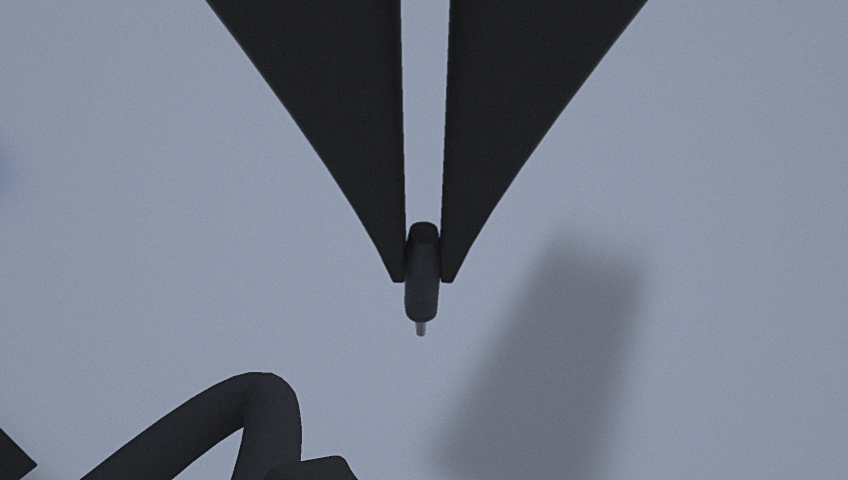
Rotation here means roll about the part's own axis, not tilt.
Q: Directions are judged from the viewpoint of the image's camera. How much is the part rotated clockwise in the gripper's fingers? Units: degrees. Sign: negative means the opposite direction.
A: -9
